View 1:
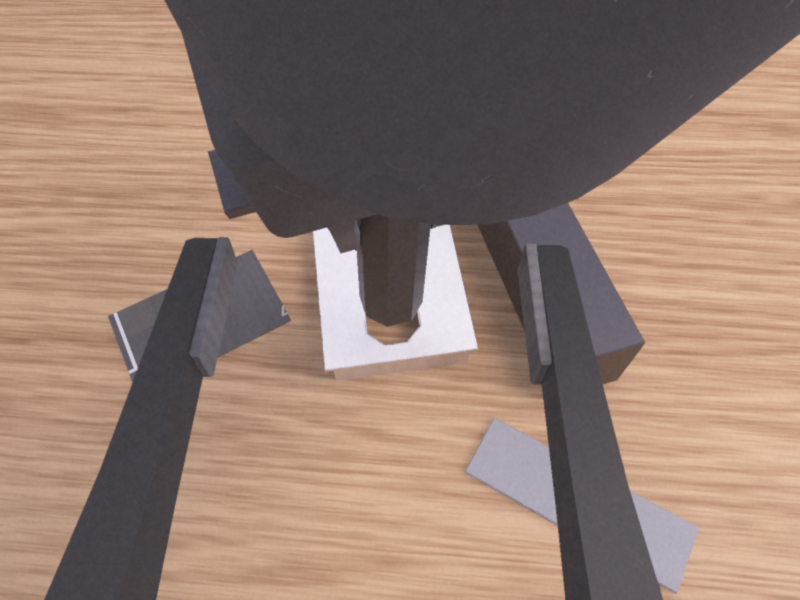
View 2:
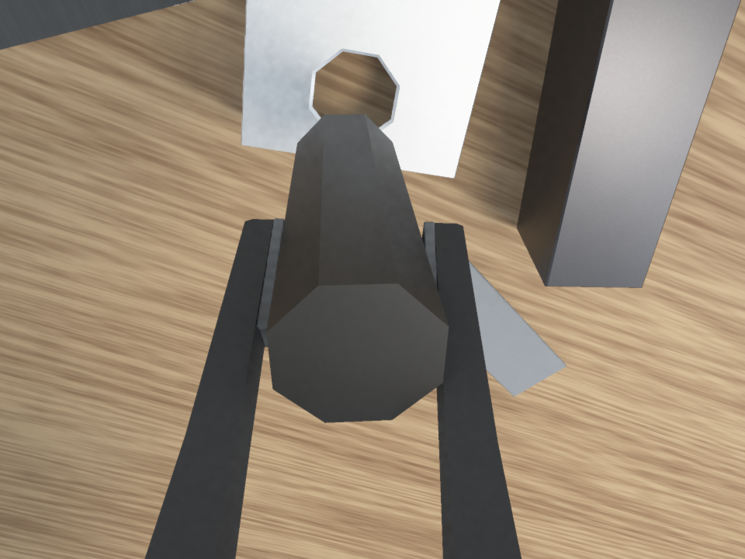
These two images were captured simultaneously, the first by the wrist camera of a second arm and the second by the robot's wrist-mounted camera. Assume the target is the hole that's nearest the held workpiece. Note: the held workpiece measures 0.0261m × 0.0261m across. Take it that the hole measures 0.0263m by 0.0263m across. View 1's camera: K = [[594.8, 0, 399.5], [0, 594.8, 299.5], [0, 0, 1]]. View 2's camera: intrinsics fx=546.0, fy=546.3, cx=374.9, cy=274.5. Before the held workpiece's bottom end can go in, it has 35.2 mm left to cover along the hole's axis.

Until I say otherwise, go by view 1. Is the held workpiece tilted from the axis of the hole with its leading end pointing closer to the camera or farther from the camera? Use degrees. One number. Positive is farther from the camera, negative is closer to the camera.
-2
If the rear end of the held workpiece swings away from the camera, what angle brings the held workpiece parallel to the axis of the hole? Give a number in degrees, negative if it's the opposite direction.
-2
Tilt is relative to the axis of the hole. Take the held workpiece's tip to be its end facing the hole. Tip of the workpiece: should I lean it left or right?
Right.
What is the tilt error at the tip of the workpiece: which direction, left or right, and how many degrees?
Left, 3°
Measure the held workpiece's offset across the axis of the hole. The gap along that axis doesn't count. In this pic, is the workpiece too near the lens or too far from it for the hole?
Too near
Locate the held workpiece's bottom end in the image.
(390, 299)
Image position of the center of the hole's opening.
(392, 319)
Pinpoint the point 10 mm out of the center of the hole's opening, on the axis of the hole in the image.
(391, 309)
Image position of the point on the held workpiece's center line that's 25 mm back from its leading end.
(391, 266)
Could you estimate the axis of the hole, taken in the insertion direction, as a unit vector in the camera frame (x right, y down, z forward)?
[0.03, 0.50, 0.87]
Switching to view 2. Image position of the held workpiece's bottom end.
(345, 161)
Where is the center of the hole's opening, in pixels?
(354, 97)
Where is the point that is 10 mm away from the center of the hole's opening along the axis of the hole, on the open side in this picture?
(353, 105)
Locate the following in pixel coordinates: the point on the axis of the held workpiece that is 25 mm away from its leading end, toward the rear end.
(347, 197)
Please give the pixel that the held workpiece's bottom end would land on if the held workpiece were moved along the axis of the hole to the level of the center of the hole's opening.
(349, 123)
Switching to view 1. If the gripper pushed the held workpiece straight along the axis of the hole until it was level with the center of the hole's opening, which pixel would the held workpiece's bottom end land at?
(394, 334)
